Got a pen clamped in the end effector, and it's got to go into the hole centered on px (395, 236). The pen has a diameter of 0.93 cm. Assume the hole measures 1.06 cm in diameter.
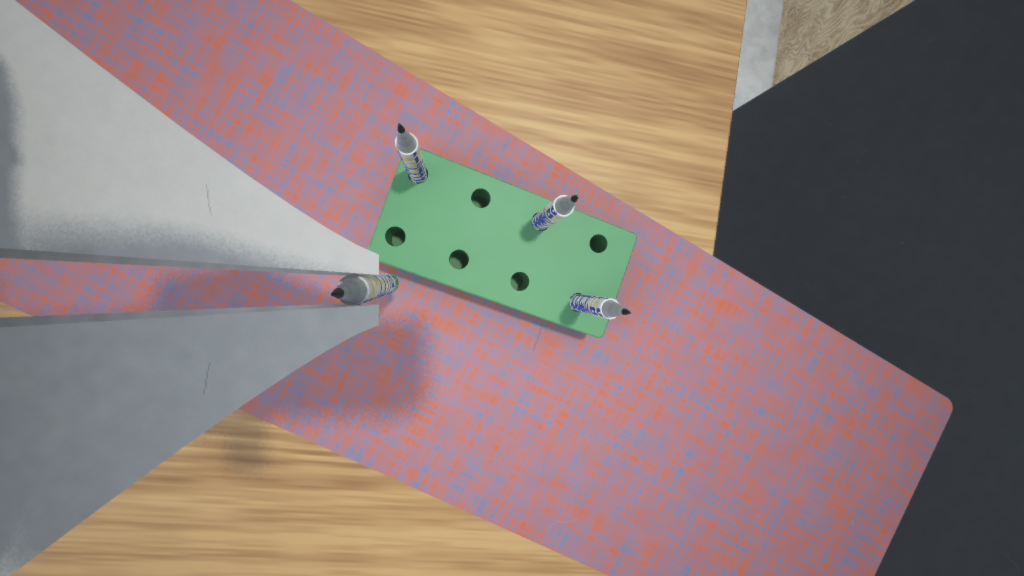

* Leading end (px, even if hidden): (388, 283)
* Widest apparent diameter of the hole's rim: 21 px
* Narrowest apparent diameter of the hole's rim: 20 px
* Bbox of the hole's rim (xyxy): [384, 226, 405, 246]
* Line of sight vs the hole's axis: 10°

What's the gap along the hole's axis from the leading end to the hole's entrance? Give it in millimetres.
Unclear when looking along the axis: about 9 to 31 mm. A side view would help.
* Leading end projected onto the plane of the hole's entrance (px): (396, 282)

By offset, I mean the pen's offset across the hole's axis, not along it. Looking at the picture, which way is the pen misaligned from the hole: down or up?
Down

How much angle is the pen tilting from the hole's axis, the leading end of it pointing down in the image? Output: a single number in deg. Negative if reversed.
-1
